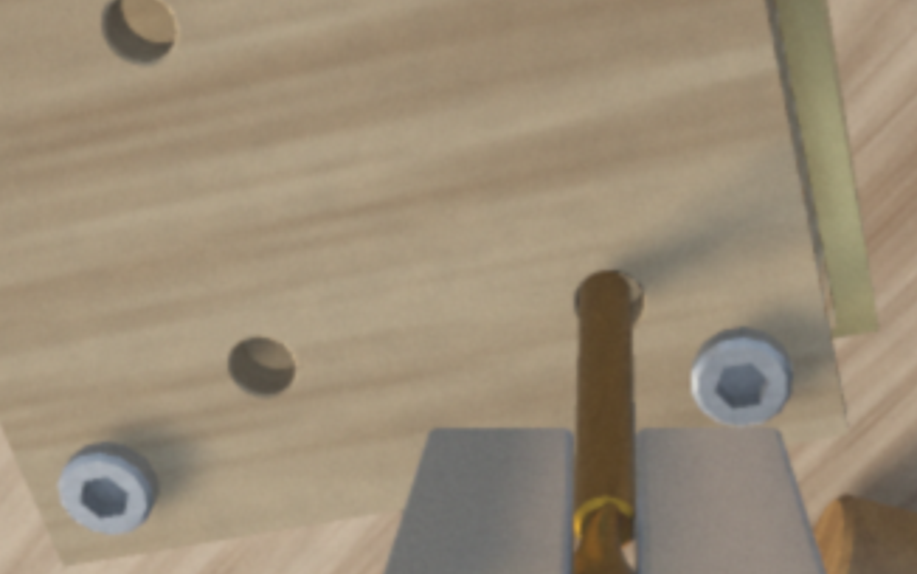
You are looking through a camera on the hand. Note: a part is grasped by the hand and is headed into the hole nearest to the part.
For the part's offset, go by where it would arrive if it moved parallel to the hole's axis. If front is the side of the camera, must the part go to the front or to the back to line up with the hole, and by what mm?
To the back, 0.8 mm.
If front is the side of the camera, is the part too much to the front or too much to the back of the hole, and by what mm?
Too much to the front, 0.8 mm.
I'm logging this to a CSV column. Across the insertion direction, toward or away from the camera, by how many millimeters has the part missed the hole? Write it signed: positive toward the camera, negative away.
0.8
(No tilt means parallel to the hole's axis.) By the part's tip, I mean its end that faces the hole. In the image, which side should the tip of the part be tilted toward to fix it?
Right
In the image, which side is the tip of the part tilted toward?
Left
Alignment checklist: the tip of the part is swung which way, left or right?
left
